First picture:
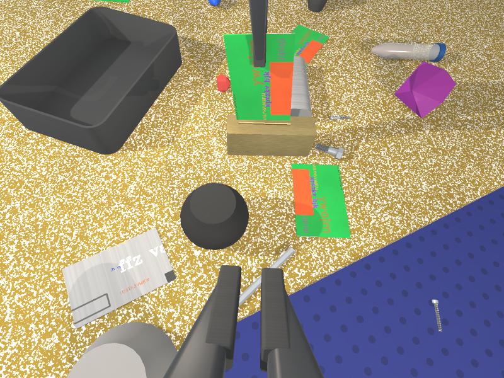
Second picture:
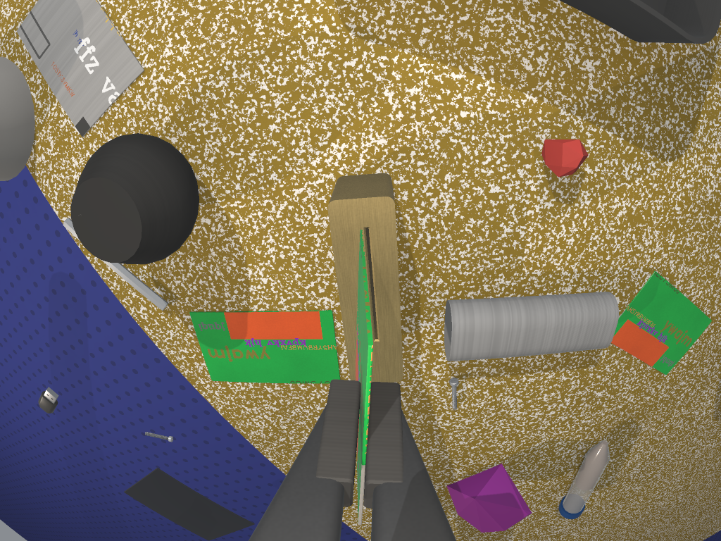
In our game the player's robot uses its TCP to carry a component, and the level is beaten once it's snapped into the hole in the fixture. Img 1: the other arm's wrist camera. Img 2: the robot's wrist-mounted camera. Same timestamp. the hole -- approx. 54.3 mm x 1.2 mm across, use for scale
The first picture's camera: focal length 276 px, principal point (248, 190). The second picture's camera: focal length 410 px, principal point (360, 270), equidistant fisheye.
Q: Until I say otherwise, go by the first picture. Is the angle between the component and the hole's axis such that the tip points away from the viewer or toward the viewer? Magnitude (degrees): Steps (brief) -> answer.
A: Tip at (263, 119)
50 mm back along its center line: (260, 76)
If it were straight, that would be at (268, 78)
The difference has a component of 1.8 px away from the viewer
At about 0.8 px/mm, that's 1.8 / 0.8 = 2.2 mm
Its tail end leans asin(2.2 / 50) = 3° that way, so its tip points toward the viewer
Answer: Toward, 3°

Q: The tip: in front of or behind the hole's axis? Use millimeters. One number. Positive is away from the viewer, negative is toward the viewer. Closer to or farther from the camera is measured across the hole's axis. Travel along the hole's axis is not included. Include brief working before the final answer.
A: The first picture: tip at (263, 119), hole at (264, 123)
The second picture: tip at (358, 296), hole at (372, 288)
Let g be the gap along the axis, d the offset away from the first picture's camera, and s the offset to the right in the first picture
s ≈ -2.4 mm
In the first picture it looks 3.3 mm out along the axis: 0.68 g + 0.74 d = 3.3
In the second picture it looks -5.3 mm across the axis (right is positive): 1.0 d - 0.06 s = -5.3
Solving: g = 10.8 mm, d = -5.4 mm
Answer: -5.4

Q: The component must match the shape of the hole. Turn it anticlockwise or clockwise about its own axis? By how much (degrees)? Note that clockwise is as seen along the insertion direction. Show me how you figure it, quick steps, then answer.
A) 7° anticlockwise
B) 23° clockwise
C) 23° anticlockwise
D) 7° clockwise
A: Across its tip, its midline runs from (237, 119) to (288, 120)
Matched to the hole, that would run from (237, 121) to (288, 118)
So it's rolled about 7° clockwise
Answer: A

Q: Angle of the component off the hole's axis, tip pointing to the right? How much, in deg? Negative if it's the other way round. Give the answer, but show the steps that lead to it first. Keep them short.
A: Tip at (263, 119)
50 mm back along its center line: (260, 76)
If it were straight, that would be at (268, 78)
The difference has a component of 8.4 px to the left
At about 1.17 px/mm, that's 8.4 / 1.17 = 7.2 mm
Its tail end leans asin(7.2 / 50) = 8° that way, so its tip points to the right
Answer: +8

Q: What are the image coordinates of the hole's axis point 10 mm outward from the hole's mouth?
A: (265, 116)

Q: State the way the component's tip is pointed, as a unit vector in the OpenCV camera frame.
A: [0.08, 0.53, 0.84]

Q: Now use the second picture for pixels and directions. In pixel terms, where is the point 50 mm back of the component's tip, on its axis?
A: (361, 364)

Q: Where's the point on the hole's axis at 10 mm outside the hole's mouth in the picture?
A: (372, 301)

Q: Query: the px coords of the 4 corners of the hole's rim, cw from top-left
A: (365, 231), (368, 231), (377, 338), (375, 338)

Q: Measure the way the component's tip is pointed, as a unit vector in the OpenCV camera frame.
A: [-0.02, -0.33, 0.94]

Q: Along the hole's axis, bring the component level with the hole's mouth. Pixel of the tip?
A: (359, 282)

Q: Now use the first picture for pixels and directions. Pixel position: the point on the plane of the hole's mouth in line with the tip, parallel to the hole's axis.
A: (261, 127)
